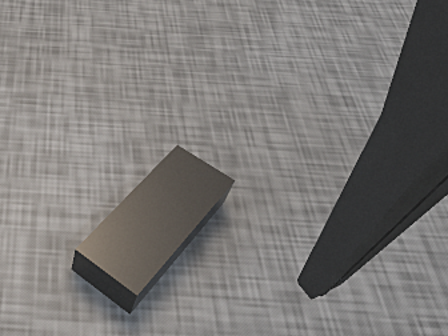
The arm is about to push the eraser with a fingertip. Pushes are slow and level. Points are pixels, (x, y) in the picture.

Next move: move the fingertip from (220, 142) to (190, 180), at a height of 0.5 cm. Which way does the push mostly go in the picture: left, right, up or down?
down

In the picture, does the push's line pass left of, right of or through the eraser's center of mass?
Through it

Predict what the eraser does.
It slides along with almost no turn.
